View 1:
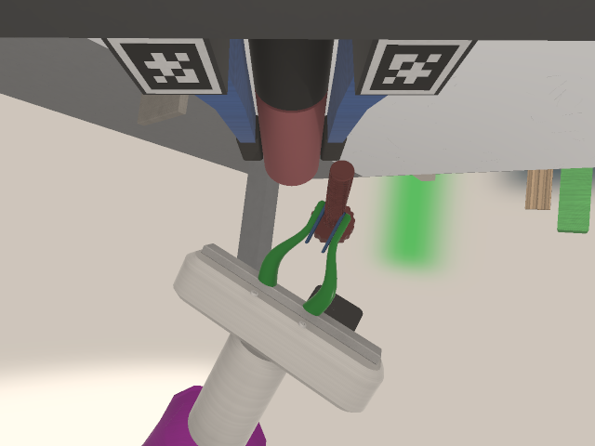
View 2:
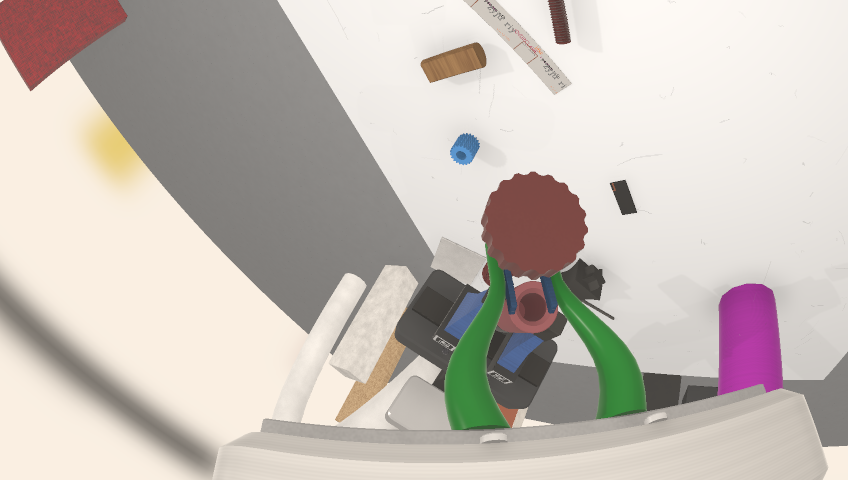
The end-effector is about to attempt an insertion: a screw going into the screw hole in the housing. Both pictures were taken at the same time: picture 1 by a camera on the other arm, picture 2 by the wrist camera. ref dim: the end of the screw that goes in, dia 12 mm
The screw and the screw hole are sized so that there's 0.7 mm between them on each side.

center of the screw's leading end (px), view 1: (342, 170)
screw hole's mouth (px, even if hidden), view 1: (291, 163)
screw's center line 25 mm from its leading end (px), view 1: (337, 194)
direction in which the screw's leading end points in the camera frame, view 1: [-0.02, -0.38, -0.92]
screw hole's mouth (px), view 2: (533, 306)
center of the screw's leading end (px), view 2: (495, 274)
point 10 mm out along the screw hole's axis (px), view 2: (540, 305)
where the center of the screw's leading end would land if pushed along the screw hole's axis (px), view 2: (492, 276)
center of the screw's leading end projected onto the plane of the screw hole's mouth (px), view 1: (344, 160)

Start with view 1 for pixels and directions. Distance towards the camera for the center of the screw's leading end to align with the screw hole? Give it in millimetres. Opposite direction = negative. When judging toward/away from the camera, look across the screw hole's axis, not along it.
4.6

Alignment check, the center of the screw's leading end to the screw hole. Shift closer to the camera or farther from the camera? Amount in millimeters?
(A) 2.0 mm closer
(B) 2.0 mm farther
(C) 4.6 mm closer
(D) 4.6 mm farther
C

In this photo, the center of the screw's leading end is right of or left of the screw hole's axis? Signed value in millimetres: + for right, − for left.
23.3

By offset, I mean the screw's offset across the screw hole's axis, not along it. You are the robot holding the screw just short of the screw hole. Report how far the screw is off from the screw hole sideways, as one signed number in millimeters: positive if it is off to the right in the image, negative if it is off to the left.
+23.3 mm

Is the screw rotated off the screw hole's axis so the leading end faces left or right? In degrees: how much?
2 degrees left
